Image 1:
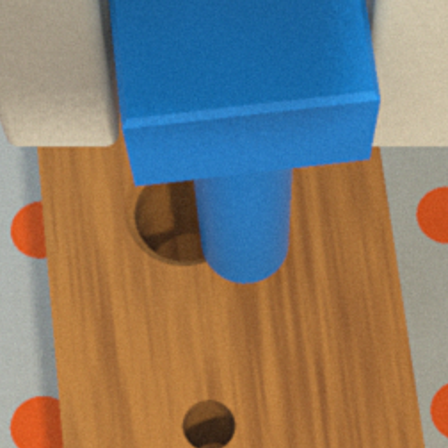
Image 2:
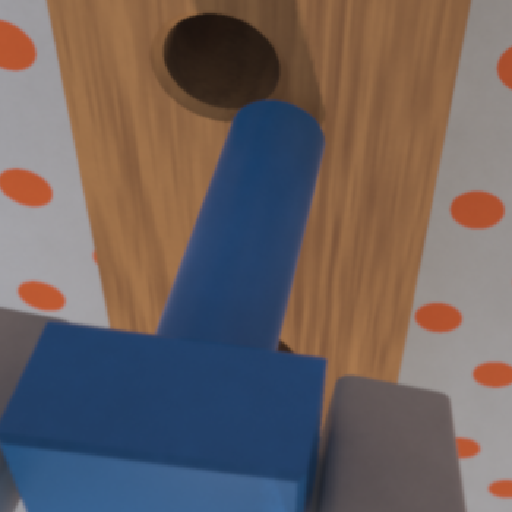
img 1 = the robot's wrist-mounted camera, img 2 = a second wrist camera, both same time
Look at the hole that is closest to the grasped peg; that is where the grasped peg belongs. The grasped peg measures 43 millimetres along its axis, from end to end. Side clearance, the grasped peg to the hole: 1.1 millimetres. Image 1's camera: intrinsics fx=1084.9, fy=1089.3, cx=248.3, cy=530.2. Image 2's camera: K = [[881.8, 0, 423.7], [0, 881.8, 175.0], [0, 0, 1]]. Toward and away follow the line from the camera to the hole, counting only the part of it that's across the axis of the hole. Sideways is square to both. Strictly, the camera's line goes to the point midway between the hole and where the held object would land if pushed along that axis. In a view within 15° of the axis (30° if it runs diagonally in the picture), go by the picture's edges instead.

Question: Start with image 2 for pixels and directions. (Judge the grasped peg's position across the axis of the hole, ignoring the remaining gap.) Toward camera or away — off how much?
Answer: 4 mm away from the camera.
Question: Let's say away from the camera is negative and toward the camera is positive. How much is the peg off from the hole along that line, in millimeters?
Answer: -4 mm
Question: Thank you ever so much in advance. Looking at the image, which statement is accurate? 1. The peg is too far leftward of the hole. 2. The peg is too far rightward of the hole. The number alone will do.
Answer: 2
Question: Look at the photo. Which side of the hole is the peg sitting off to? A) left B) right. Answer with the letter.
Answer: B
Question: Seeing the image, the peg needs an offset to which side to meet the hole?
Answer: The left
